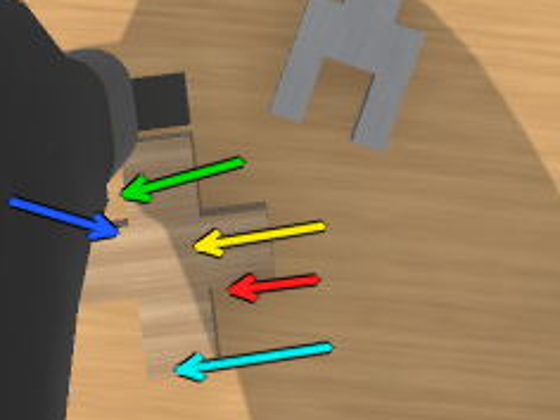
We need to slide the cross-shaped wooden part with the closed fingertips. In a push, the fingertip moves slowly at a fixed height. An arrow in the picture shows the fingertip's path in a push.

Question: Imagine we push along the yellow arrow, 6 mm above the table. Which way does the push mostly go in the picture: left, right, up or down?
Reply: left

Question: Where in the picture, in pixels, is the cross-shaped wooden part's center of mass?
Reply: [170, 252]

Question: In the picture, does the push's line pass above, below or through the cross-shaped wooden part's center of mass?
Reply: Through it

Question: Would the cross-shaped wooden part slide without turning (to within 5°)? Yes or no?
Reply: Yes
